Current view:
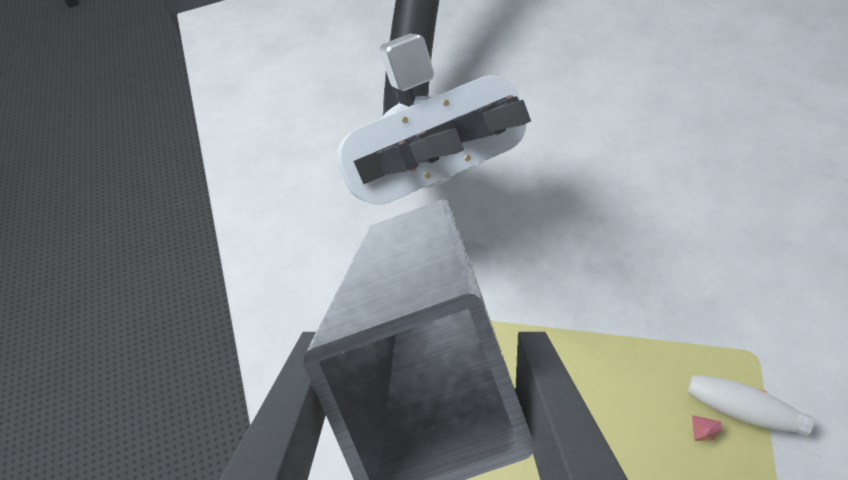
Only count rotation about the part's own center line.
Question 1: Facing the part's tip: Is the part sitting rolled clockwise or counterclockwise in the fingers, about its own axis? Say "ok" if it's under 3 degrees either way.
Clockwise

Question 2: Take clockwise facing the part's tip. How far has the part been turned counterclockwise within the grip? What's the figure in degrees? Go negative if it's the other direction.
-20.3

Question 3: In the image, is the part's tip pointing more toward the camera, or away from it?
Away
